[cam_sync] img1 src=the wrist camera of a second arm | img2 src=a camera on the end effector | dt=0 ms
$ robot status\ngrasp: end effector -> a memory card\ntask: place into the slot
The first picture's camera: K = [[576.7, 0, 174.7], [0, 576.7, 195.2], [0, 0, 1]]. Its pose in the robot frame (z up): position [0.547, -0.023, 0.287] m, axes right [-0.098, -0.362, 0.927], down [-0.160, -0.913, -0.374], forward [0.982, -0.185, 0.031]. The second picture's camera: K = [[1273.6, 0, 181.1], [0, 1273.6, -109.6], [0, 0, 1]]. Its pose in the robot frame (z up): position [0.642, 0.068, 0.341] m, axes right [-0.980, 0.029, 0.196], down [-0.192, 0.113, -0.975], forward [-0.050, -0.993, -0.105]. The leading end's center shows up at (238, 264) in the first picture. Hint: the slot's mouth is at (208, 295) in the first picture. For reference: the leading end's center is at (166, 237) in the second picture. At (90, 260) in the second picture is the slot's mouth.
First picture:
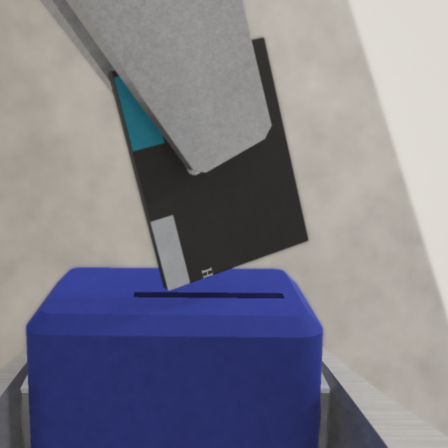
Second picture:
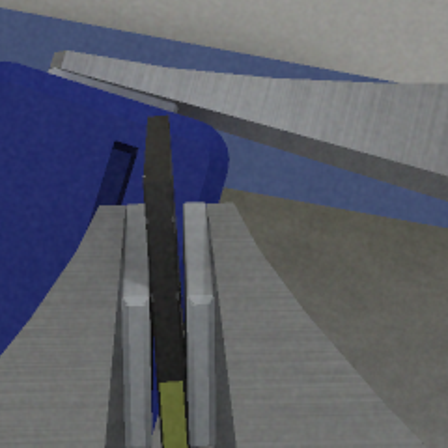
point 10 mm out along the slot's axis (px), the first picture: (208, 235)
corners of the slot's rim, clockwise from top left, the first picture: (134, 291), (282, 293), (284, 298), (132, 297)
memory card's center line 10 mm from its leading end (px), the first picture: (223, 200)
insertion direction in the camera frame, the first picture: [0.00, 0.99, 0.16]
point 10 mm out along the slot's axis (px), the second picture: (93, 263)
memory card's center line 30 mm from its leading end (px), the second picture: (168, 337)
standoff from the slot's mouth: 7 mm
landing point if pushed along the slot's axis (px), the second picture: (160, 237)
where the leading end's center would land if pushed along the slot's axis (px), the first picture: (237, 308)
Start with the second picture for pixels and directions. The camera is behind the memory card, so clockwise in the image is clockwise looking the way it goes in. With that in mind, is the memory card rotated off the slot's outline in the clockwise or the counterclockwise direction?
It's rotated off in the counterclockwise direction.
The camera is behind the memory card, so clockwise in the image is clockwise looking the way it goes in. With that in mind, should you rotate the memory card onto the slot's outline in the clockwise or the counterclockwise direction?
Rotate it in the clockwise direction.
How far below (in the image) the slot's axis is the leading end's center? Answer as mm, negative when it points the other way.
-2
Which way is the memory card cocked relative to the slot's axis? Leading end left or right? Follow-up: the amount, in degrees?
right, 5 degrees
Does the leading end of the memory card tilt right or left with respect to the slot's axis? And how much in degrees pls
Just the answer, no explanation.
right, 5 degrees
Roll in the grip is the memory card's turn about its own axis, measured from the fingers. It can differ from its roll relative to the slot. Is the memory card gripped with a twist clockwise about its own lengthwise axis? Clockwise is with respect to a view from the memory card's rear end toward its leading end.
no
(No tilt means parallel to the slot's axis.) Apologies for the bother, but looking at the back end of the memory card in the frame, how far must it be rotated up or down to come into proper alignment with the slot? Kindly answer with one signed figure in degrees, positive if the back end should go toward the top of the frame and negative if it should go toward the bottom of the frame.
+13°
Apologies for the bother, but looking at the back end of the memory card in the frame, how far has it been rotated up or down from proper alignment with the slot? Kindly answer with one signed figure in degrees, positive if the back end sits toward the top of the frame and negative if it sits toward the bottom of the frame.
-13°
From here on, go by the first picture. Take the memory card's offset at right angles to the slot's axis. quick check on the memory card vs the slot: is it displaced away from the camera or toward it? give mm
toward the camera, 6 mm
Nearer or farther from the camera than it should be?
nearer
